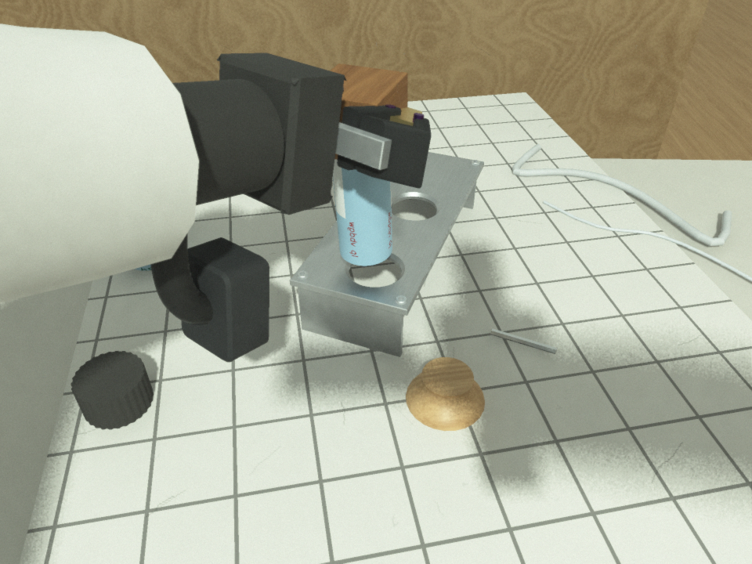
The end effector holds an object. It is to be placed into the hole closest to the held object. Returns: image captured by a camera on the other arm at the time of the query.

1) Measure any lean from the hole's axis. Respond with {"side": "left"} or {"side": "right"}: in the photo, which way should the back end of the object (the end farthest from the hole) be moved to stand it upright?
{"side": "right"}
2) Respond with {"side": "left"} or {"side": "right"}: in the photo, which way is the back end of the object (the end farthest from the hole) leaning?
{"side": "left"}
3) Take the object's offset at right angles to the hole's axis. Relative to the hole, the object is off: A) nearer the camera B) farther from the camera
B
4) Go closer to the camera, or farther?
Closer.
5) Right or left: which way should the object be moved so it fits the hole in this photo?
right
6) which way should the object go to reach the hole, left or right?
right
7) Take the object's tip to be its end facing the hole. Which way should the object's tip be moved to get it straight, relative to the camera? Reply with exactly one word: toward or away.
toward
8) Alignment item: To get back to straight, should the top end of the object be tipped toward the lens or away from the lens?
The top end should be tipped 2° away from the lens.
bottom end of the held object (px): [366, 249]
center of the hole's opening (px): [374, 267]
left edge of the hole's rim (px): [348, 267]
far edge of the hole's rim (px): [374, 252]
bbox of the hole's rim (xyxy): [348, 252, 401, 284]
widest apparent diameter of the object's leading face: 52 px
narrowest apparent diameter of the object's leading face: 32 px
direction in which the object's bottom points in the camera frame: [0.04, 0.76, 0.65]
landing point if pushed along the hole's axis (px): [366, 265]
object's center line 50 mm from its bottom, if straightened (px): [365, 170]
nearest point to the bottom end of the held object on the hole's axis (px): [374, 250]
